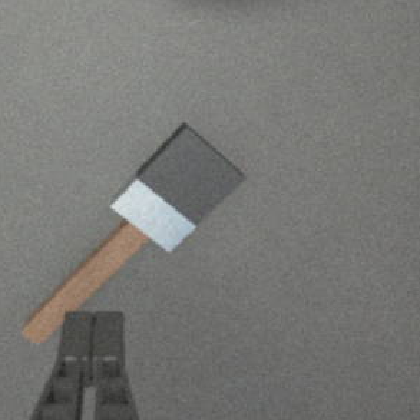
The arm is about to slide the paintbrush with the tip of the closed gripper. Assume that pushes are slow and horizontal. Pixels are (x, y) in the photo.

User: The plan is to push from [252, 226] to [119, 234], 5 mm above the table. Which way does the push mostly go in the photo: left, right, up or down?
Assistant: left

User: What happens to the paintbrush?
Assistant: It slides along with almost no turn.
